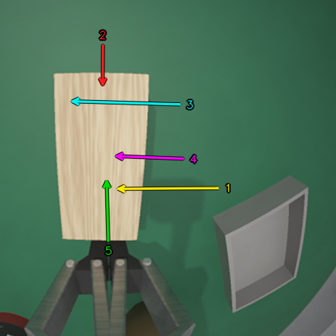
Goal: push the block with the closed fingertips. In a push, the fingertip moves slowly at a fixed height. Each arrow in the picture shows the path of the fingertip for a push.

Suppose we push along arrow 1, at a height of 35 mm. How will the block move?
It slides, and turns clockwise by about 10° (seen from above).
